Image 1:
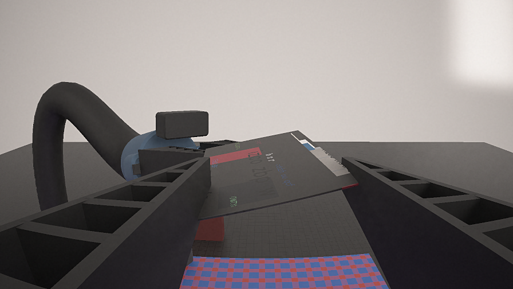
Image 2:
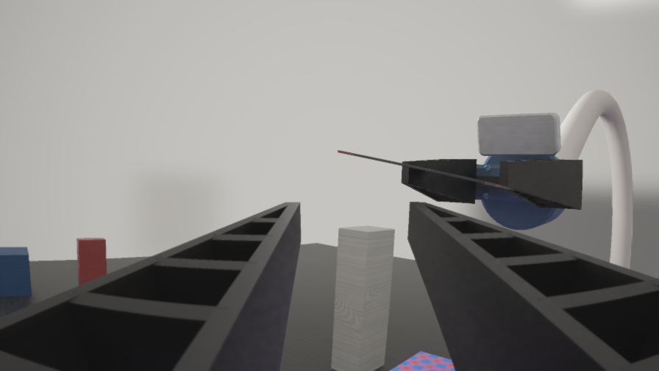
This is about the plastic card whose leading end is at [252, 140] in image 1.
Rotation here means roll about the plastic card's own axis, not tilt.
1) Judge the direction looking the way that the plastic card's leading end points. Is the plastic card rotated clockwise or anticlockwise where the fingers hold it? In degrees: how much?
anticlockwise, 10°
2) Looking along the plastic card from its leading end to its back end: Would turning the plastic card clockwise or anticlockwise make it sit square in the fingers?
anticlockwise
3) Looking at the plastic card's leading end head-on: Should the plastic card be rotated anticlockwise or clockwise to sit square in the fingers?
anticlockwise
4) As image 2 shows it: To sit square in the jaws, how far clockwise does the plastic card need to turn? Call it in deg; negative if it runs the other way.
-10
